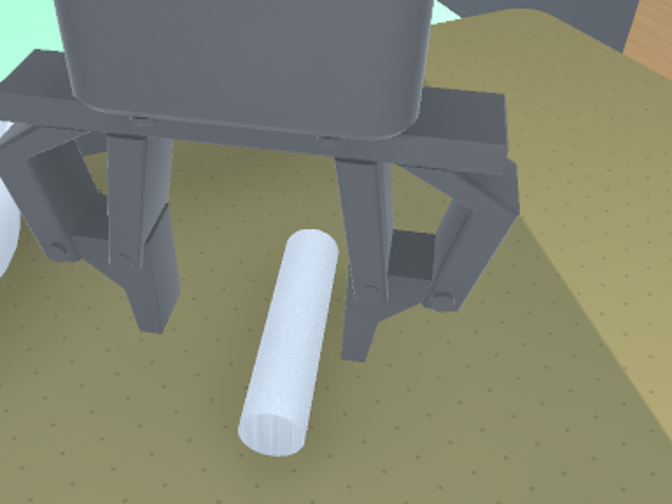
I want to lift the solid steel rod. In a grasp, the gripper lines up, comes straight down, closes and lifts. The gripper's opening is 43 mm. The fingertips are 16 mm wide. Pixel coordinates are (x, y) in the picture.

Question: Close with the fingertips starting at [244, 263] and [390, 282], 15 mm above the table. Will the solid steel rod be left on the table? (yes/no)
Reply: yes
